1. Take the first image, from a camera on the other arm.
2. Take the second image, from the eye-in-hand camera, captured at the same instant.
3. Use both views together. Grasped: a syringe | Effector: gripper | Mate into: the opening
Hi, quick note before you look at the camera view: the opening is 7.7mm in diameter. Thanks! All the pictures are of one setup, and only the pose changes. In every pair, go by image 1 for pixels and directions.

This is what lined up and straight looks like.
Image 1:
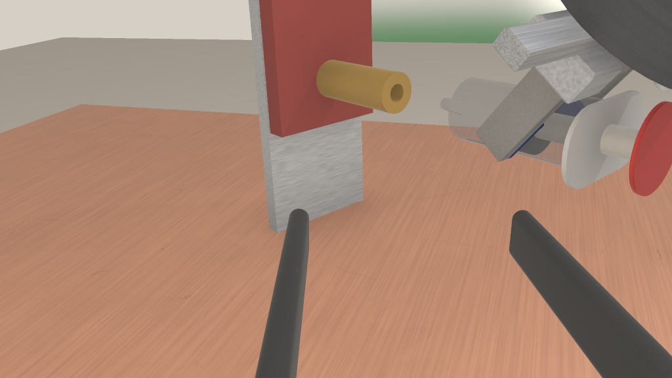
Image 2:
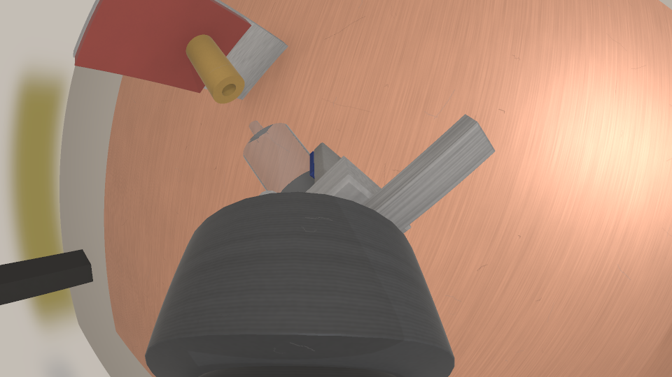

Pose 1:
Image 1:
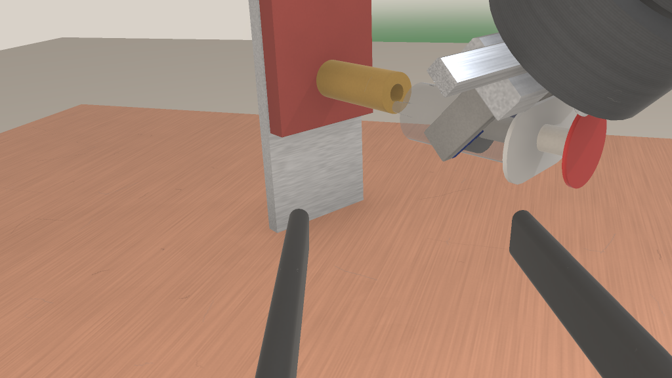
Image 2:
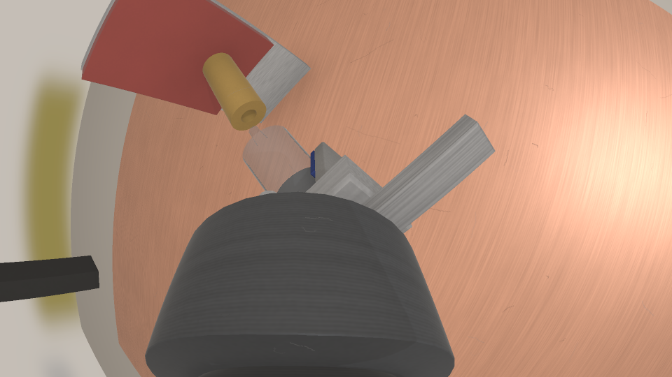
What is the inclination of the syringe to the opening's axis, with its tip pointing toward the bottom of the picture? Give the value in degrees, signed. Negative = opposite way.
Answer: 1

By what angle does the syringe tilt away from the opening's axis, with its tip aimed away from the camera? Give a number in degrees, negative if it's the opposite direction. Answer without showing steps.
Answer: -4
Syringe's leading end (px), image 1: (395, 106)

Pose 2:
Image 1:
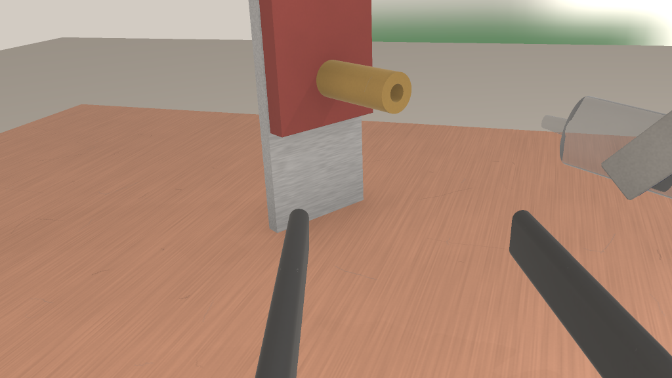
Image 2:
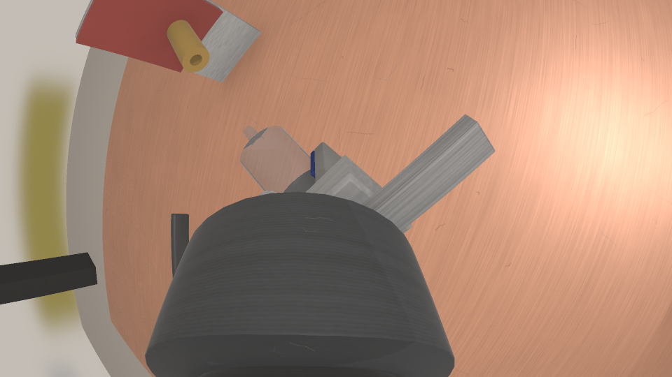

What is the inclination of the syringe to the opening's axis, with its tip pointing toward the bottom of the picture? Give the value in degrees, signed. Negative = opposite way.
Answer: -3

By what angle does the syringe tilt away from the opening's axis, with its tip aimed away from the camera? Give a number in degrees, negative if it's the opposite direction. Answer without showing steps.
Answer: -5
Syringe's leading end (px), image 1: (544, 121)

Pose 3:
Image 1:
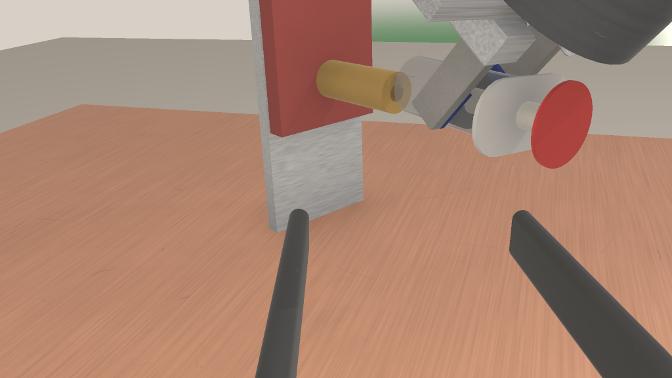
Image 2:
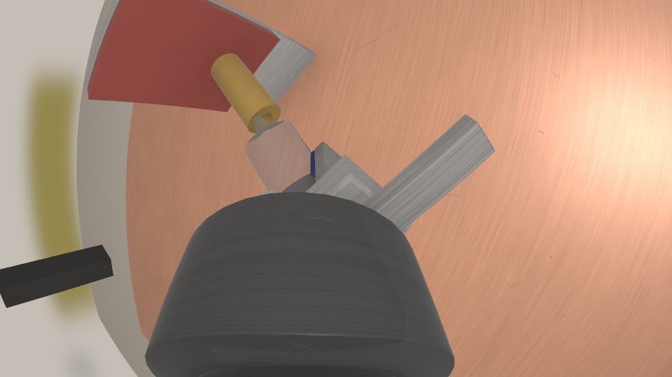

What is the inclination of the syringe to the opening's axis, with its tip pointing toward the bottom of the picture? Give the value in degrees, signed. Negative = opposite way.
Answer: -3

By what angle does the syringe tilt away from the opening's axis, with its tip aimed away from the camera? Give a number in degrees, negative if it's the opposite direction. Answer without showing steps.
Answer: 5
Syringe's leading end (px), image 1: (397, 79)

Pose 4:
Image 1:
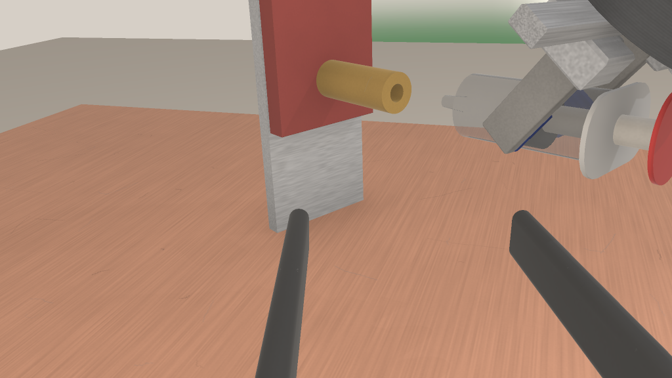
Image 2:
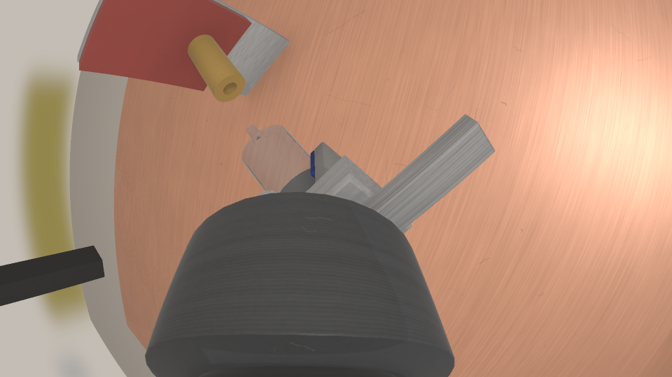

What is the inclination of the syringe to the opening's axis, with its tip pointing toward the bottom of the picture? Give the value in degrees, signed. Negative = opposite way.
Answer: 2

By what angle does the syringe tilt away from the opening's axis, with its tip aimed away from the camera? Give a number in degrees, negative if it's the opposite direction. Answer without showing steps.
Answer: -3
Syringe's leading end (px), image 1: (445, 101)
